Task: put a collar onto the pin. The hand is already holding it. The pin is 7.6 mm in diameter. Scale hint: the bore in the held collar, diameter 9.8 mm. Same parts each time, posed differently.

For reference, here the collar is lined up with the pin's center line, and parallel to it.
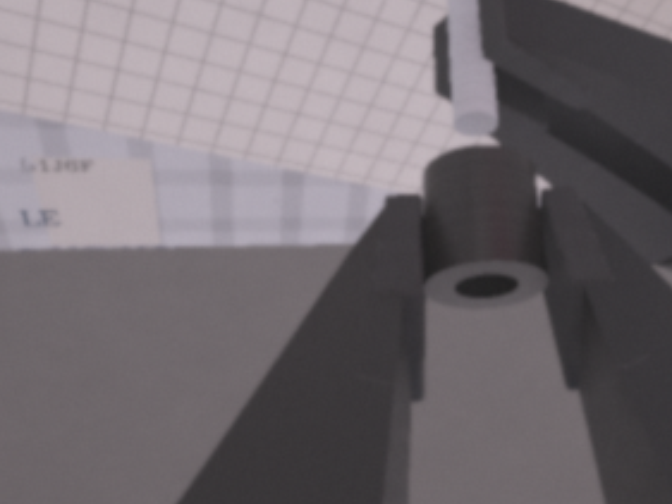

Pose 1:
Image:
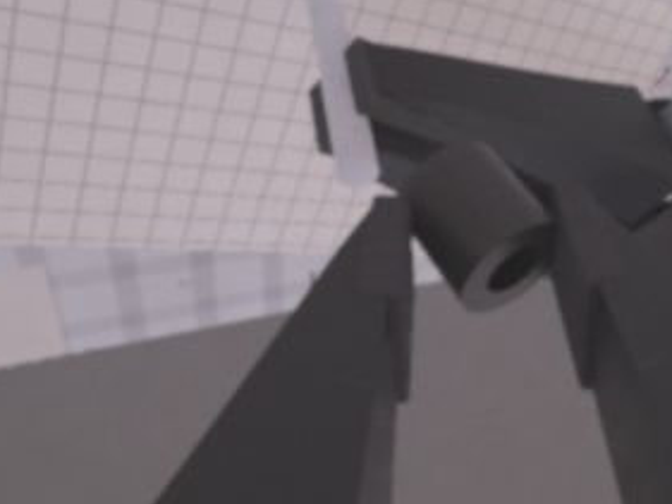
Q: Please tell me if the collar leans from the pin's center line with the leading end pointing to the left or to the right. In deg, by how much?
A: 18° left

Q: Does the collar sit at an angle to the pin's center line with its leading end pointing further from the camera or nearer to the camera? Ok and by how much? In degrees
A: 5° further

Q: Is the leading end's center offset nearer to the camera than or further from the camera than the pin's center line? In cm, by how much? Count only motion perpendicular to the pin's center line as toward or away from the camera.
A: 1.17 cm nearer

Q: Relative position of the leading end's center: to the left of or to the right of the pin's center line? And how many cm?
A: 1.44 cm right
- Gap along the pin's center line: 1.43 cm

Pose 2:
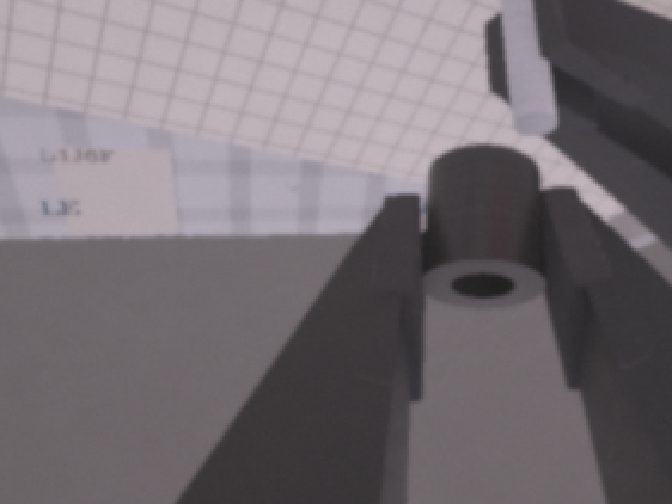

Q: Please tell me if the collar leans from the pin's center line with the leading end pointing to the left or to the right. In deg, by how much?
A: 4° right

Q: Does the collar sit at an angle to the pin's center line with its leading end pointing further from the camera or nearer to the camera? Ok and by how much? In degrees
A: 2° further

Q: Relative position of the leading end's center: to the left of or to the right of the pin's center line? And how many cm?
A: 0.93 cm left
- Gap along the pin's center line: 0.90 cm

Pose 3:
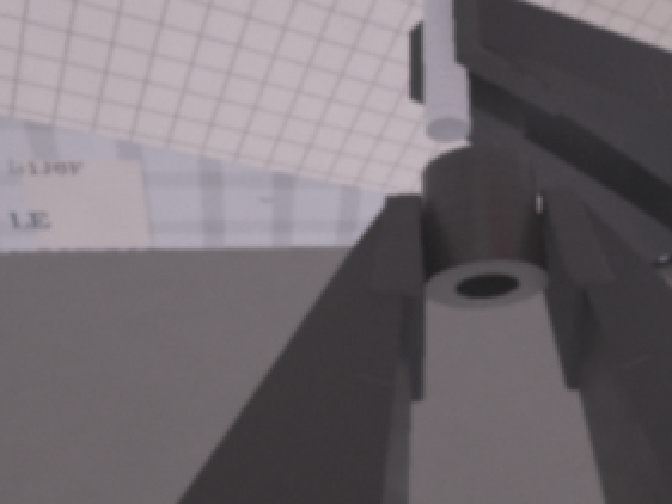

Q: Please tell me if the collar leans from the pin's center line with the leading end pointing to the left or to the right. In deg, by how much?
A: 1° left

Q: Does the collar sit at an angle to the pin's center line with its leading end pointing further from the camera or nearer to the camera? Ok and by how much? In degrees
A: 0°

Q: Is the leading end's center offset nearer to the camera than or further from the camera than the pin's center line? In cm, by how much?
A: 0.02 cm further

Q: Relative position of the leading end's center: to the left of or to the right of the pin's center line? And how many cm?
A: 0.46 cm right
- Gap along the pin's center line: 0.89 cm

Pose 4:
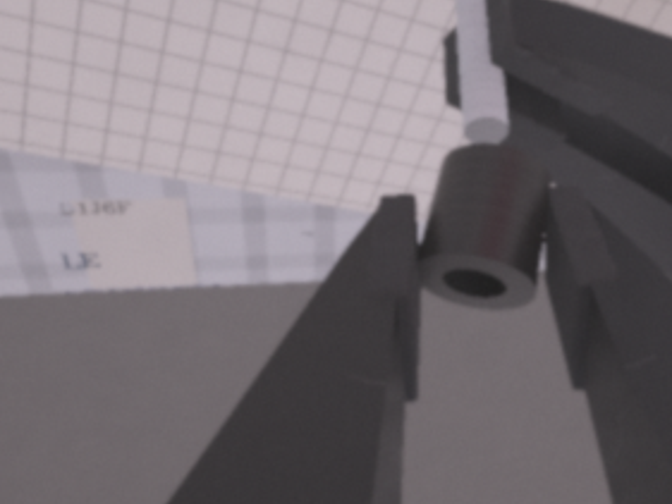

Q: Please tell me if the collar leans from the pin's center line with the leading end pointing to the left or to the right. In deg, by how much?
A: 14° right

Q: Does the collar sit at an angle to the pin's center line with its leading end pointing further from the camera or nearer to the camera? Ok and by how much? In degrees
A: 0°

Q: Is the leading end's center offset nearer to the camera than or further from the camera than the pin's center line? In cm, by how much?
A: 0.29 cm further

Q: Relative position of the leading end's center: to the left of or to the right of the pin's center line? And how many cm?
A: 0.11 cm right
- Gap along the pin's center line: 0.71 cm

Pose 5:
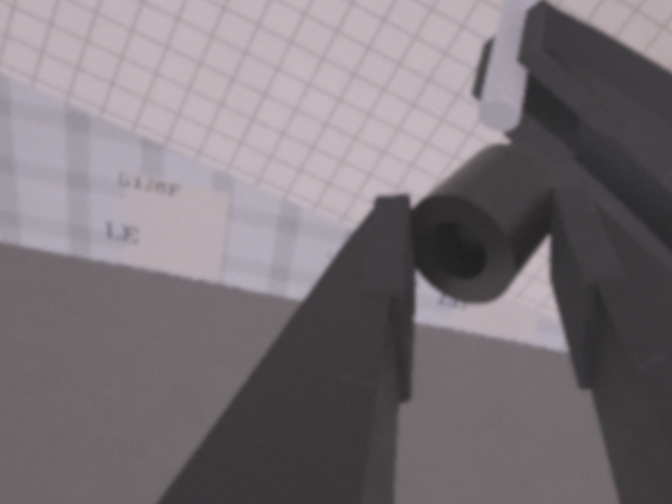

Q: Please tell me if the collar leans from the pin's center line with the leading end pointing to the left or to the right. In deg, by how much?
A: 21° right

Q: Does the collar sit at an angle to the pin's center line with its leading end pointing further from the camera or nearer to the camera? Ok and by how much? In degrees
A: 17° further

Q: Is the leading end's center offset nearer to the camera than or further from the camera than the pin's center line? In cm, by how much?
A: 0.23 cm further

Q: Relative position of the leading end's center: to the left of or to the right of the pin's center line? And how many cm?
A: 0.49 cm right
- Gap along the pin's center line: 1.54 cm

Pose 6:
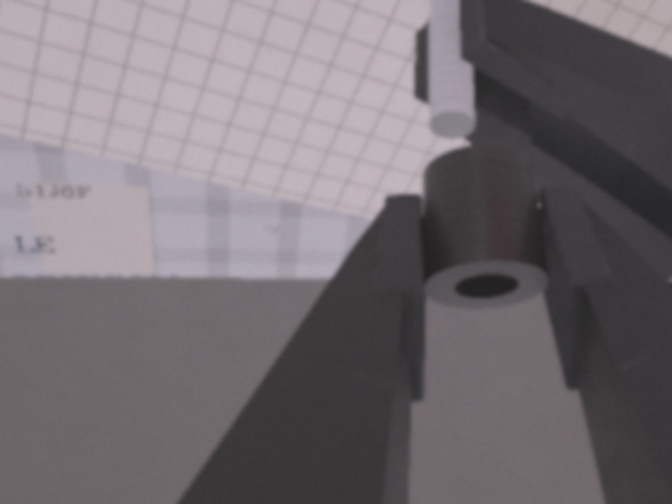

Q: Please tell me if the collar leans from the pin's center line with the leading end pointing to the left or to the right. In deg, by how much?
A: 1° left

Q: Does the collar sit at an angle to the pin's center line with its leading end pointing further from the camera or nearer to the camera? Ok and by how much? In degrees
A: 4° nearer

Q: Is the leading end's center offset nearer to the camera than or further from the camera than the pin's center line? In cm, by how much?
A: 0.32 cm further

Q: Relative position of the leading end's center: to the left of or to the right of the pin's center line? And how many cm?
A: 0.42 cm right
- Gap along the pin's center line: 0.79 cm

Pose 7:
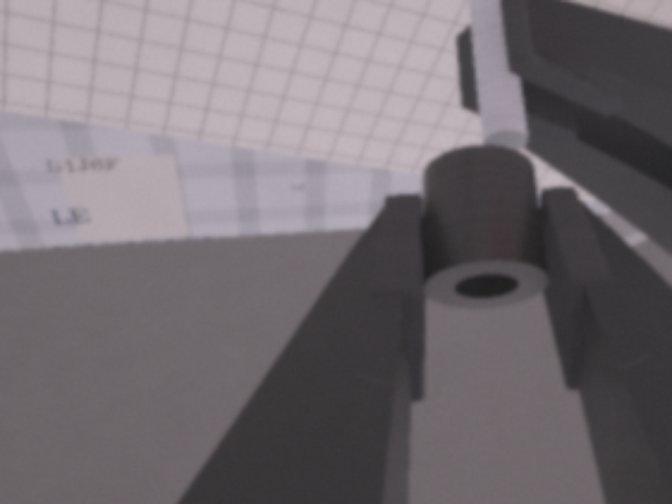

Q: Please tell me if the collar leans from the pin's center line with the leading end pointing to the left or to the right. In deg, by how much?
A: 1° right

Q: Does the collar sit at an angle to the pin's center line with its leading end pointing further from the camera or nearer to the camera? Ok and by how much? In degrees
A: 3° further

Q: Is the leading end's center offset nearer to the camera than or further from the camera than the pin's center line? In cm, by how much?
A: 0.03 cm nearer

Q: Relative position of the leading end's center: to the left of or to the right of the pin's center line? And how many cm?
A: 0.50 cm left
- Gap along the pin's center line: 0.57 cm
